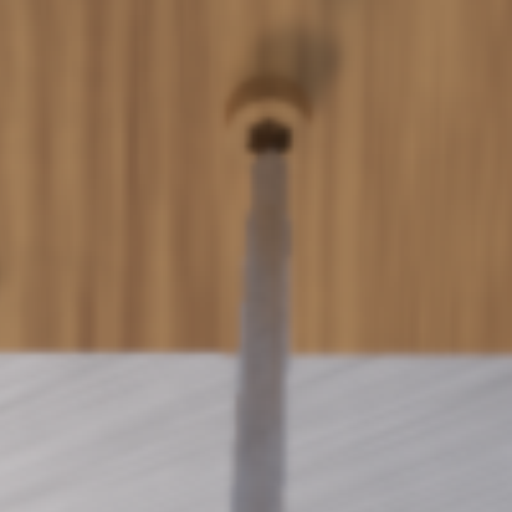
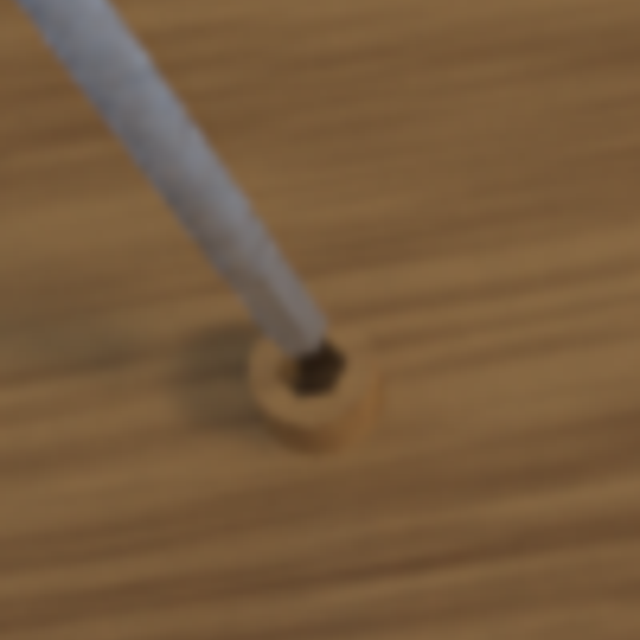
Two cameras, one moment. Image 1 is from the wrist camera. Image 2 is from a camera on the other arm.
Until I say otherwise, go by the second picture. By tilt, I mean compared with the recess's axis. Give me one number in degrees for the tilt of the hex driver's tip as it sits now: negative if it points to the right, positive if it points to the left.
-8°
